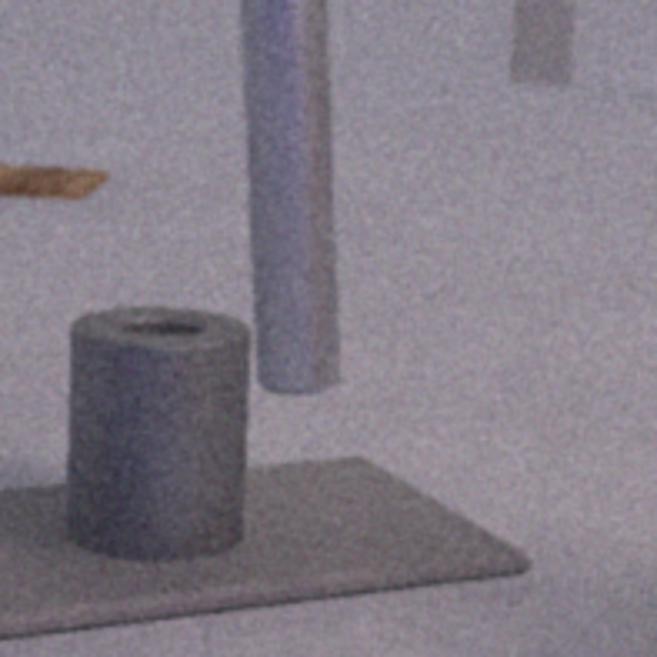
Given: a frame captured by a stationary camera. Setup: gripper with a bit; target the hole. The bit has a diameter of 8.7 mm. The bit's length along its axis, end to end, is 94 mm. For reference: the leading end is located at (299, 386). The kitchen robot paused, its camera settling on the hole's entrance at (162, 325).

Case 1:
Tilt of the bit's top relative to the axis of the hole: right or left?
left

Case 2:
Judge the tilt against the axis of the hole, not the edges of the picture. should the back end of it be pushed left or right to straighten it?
right

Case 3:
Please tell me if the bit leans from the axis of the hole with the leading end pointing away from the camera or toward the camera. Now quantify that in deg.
away, 2°

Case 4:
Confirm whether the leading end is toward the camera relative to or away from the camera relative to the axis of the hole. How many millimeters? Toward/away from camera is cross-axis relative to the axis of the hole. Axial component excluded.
toward, 34.7 mm

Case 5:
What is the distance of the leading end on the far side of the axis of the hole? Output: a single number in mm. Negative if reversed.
-34.7
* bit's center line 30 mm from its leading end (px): (287, 96)
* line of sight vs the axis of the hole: 77°
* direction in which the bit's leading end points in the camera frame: [0.04, 0.98, 0.21]
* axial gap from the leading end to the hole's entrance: 1.9 mm
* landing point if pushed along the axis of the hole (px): (298, 404)
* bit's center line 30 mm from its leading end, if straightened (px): (313, 95)
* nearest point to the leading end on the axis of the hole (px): (162, 309)
